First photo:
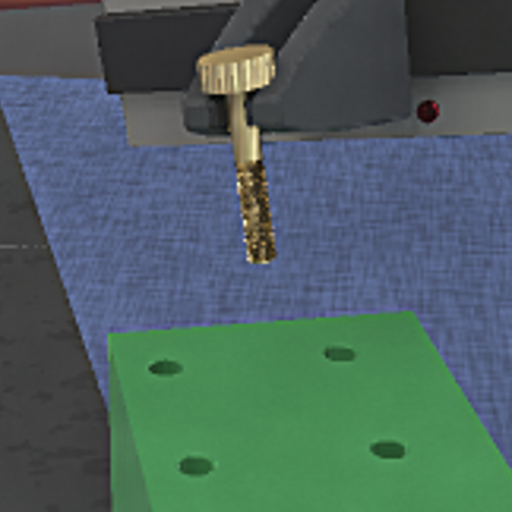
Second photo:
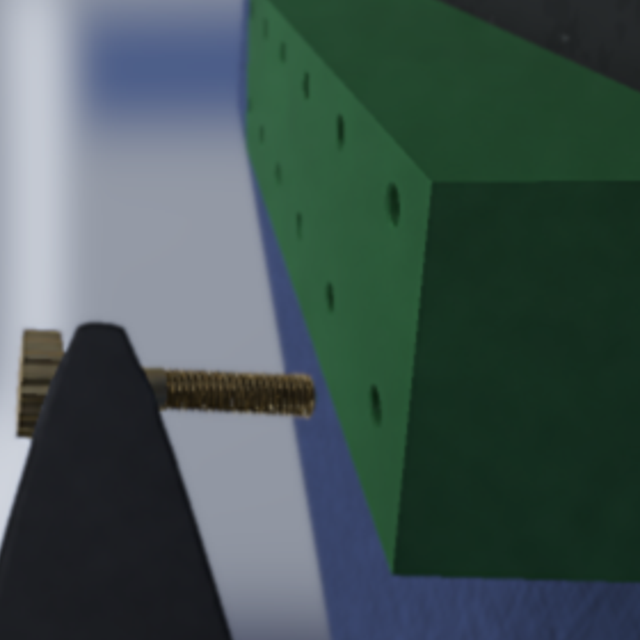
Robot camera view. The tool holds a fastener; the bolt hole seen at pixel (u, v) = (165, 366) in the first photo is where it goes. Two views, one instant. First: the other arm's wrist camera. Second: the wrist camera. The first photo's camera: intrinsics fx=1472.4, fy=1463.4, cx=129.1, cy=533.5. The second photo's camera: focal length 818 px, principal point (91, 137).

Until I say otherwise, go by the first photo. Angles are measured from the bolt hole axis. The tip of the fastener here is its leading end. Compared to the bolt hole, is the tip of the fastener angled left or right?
Right.
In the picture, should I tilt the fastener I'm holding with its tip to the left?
Yes
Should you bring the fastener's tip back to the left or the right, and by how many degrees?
The left, 10°
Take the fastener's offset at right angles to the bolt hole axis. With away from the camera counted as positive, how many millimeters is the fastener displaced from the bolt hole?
19.7 mm
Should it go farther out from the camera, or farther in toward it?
Farther in toward the camera, 19.7 mm.
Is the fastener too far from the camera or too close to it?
Too far from the camera, by 19.7 mm.
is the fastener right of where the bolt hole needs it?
yes
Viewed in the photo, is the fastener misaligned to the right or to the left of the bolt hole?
Right
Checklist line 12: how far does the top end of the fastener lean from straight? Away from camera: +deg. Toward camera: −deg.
7°
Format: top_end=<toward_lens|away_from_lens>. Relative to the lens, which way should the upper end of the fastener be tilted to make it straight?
top_end=toward_lens
